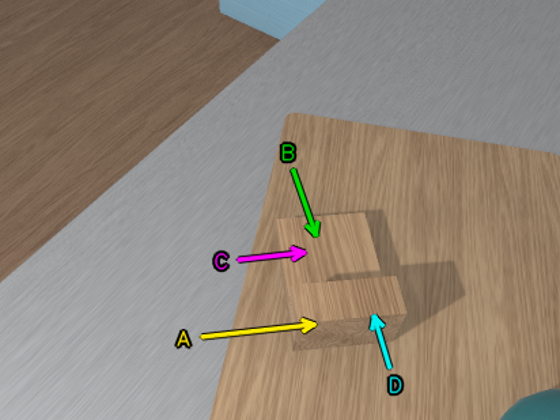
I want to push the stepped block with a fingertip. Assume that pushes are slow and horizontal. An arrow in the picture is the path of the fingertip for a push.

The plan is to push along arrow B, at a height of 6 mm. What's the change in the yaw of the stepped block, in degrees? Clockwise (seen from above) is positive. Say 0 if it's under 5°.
0

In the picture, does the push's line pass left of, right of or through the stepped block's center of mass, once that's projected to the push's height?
Through it

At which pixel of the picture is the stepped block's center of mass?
(335, 287)

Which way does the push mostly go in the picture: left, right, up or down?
down
